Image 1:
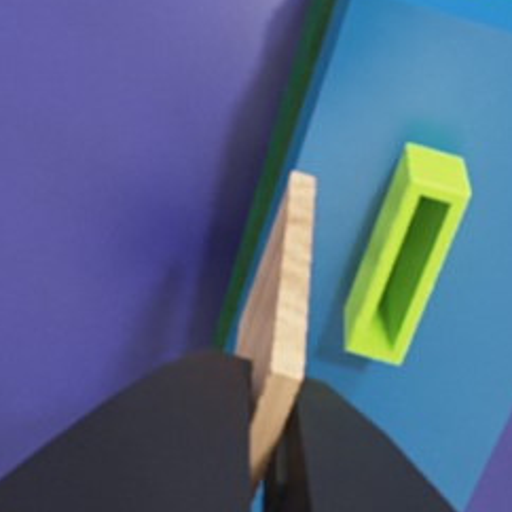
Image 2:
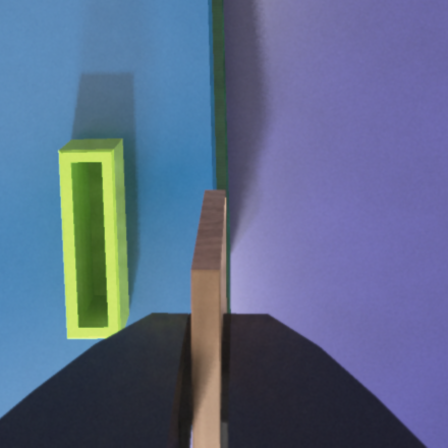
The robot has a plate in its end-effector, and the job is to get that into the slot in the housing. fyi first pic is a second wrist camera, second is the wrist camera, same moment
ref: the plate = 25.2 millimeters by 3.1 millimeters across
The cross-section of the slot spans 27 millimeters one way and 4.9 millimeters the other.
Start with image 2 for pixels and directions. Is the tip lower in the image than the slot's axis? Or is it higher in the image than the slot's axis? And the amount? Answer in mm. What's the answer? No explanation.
1.8 mm lower

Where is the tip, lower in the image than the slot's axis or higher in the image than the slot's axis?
lower

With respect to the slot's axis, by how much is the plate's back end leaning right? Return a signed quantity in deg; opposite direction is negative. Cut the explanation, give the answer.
0

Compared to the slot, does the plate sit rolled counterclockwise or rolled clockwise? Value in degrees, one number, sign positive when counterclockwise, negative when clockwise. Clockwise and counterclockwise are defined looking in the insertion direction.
-1
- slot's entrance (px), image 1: (405, 276)
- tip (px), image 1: (276, 251)
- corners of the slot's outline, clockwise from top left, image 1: (419, 193), (452, 202), (391, 353), (360, 344)
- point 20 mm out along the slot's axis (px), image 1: (412, 351)
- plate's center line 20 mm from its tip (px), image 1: (267, 328)
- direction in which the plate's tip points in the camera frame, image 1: [0.11, -0.43, 0.90]
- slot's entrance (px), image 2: (89, 245)
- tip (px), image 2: (215, 272)
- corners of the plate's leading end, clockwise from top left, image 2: (204, 189), (225, 189), (226, 352), (206, 352)
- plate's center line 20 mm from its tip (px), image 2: (212, 311)
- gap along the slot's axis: 8.2 mm
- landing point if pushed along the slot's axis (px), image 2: (216, 258)
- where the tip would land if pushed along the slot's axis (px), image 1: (279, 225)

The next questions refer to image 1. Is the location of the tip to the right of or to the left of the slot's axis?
left
